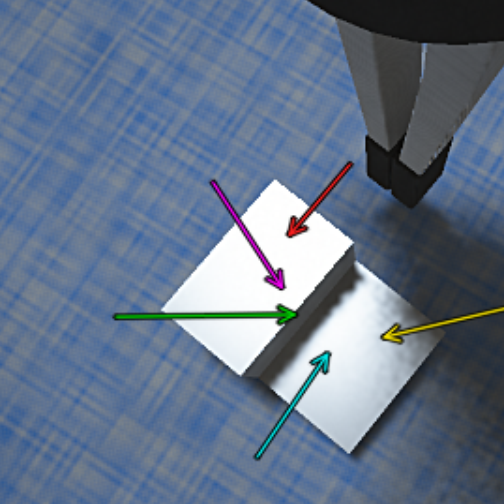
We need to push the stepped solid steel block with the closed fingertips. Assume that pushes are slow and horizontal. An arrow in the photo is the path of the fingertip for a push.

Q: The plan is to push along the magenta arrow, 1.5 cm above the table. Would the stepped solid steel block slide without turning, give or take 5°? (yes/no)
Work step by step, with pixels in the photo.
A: The push goes from (212, 182) to (281, 287).
In the photo, it goes mostly down.
The center of mass is at (297, 310).
The push's line passes through the center of mass.
Pushing down, through the center of mass, slides it with almost no turn.
Answer: yes
